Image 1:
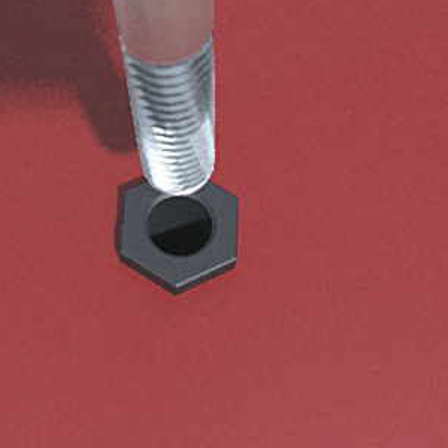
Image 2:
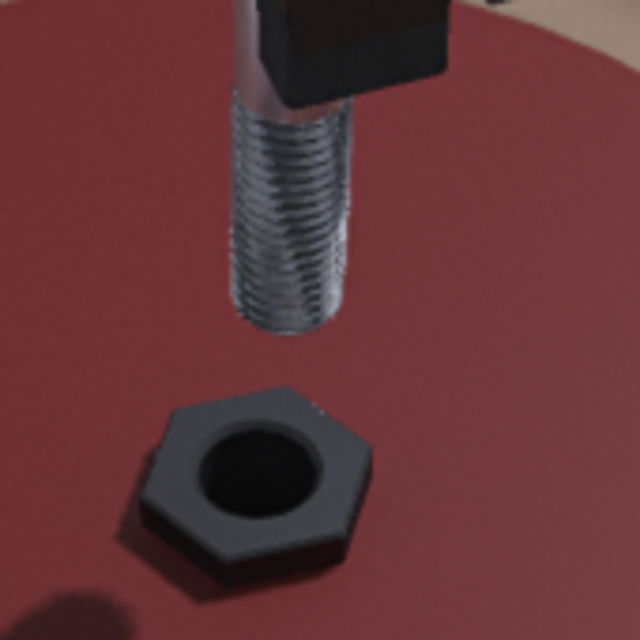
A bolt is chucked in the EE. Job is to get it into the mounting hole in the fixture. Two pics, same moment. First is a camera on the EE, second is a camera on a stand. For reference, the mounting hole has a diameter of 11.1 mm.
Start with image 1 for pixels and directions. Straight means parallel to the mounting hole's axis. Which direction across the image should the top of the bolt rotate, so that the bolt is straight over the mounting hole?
Right

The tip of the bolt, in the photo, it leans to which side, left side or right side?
right

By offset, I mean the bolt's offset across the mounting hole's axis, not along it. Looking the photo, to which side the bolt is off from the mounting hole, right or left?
Left

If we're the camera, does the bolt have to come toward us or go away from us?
away from us
